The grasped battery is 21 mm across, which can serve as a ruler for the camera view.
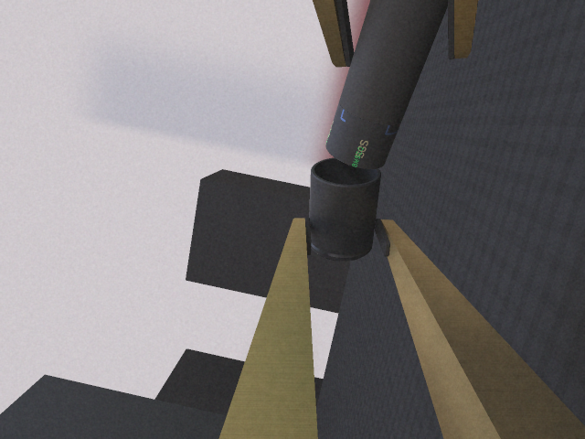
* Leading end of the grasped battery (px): (355,154)
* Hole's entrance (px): (345,170)
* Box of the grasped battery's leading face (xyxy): [325, 139, 384, 170]
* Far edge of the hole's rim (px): (347,158)
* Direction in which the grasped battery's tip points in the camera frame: [-0.23, 0.80, 0.55]
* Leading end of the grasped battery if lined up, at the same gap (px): (346,156)
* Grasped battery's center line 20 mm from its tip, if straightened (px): (360,95)
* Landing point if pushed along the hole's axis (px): (353,167)
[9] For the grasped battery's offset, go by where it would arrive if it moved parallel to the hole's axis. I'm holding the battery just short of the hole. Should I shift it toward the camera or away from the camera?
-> I should shift it toward the camera.
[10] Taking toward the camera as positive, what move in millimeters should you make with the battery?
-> 2.8 mm
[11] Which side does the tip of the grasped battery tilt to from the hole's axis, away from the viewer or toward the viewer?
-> Away
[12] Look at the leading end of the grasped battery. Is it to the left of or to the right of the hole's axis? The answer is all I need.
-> Right
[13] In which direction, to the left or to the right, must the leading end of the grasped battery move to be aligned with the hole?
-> Left
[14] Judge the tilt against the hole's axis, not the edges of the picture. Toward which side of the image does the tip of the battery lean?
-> Left
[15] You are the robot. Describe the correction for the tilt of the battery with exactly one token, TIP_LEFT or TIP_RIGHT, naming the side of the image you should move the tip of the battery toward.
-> TIP_RIGHT
